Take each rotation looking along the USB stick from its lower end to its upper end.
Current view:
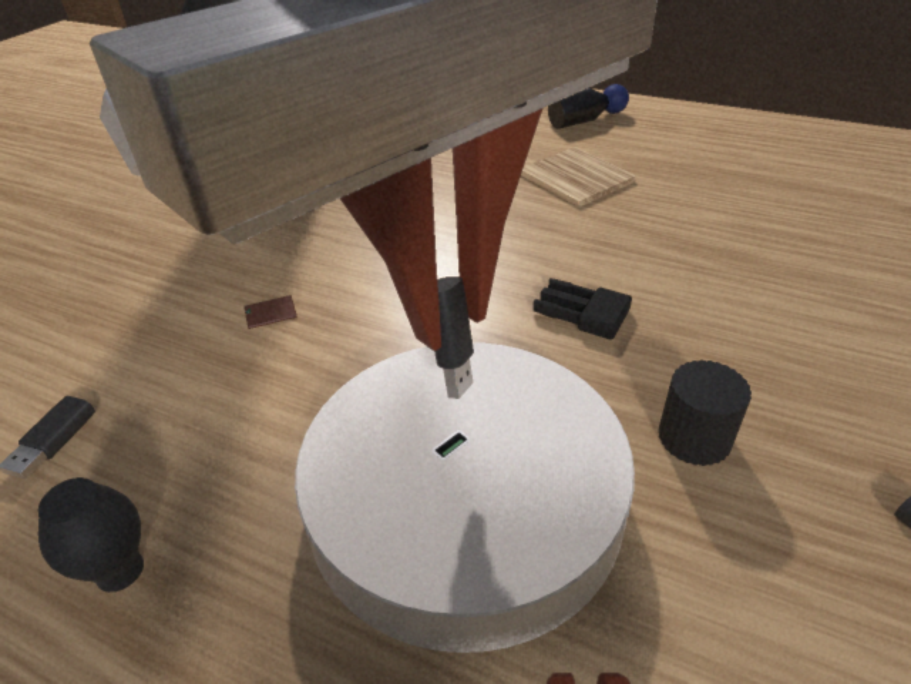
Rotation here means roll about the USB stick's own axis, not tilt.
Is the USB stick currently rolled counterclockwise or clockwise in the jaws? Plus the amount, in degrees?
24 deg clockwise
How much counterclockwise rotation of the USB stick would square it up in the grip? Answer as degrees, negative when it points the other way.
24
